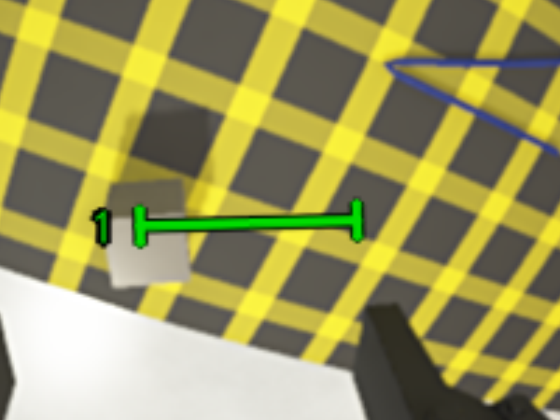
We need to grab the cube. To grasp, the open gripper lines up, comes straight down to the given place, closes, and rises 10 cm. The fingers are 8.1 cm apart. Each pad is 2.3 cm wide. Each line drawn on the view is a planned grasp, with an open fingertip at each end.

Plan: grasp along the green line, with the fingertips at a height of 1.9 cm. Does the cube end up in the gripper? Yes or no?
No
